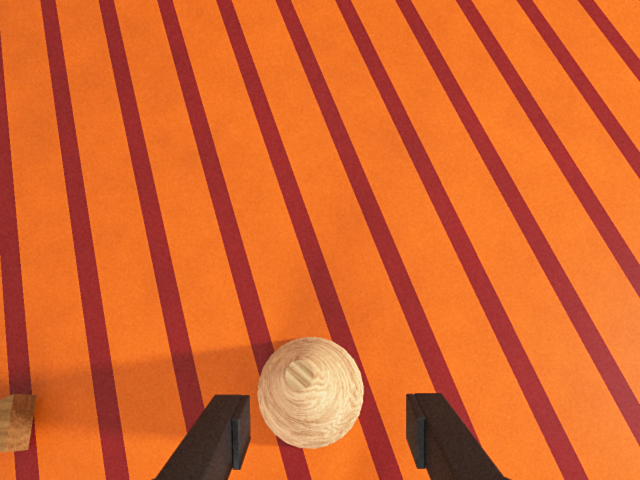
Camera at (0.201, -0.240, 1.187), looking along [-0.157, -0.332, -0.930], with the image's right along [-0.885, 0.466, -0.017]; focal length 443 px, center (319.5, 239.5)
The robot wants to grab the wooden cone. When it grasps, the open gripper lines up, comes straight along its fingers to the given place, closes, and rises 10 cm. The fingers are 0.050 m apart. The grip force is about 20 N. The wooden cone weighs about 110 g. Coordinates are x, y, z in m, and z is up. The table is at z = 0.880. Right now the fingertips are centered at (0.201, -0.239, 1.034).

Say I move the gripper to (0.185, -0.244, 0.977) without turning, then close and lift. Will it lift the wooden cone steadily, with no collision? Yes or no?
No

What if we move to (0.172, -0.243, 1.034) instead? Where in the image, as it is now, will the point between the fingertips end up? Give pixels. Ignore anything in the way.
(398, 363)

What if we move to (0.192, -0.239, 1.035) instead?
(353, 402)

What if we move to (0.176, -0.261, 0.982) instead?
(354, 343)
